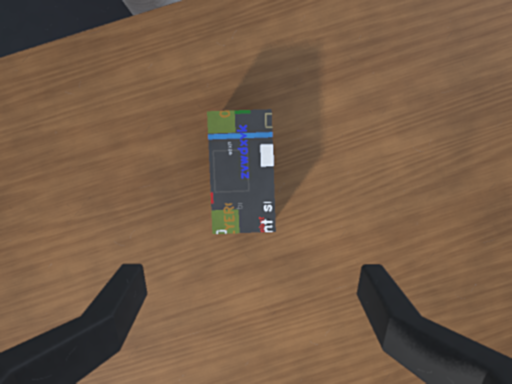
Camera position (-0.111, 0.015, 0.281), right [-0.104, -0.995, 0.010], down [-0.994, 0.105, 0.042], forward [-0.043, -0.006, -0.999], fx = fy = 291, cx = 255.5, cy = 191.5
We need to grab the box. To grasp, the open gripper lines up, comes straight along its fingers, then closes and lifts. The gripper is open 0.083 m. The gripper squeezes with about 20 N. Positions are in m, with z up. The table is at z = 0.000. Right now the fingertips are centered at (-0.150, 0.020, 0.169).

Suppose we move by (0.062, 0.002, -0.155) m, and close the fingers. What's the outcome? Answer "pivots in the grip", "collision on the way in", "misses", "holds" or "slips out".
holds

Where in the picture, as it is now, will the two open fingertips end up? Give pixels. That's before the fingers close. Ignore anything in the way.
(198, 154) and (289, 155)

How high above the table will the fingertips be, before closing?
0.014 m

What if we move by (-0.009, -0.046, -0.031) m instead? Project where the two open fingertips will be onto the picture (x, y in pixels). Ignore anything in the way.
(262, 266) and (428, 266)

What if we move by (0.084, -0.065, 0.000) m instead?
(289, 44) and (507, 46)

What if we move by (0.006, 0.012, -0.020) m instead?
(133, 254) and (316, 255)

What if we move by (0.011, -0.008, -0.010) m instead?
(168, 243) and (365, 244)

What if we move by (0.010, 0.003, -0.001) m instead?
(134, 254) and (347, 255)

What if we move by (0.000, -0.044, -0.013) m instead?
(257, 259) and (448, 259)

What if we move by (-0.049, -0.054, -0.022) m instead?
(289, 354) and (463, 354)
